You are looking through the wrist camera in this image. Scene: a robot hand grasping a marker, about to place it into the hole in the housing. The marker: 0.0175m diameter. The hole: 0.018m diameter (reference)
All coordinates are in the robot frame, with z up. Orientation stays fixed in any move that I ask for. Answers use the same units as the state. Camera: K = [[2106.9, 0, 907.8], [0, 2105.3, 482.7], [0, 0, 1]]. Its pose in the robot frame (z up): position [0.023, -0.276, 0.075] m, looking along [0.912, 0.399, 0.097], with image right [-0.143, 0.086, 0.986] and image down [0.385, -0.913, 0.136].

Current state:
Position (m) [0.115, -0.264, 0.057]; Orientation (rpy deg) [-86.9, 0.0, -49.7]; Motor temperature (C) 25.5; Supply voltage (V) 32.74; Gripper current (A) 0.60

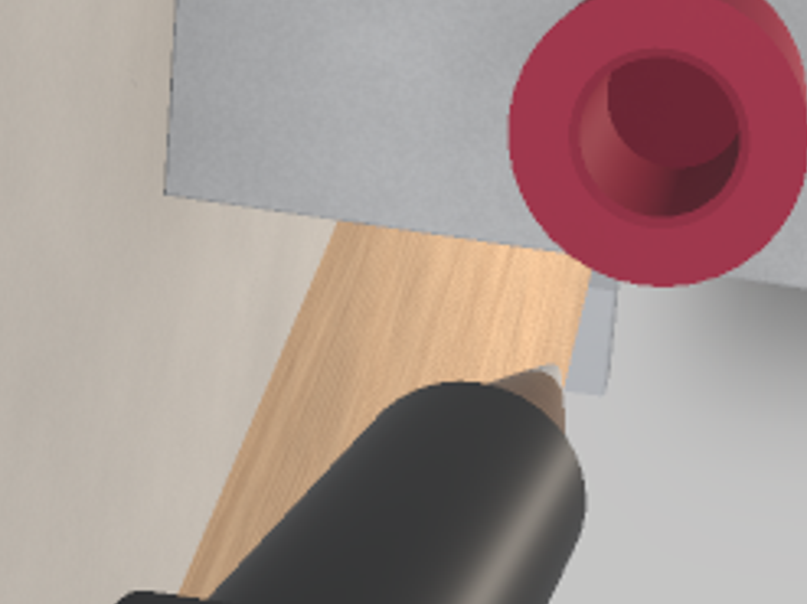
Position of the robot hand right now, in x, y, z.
[0.115, -0.264, 0.057]
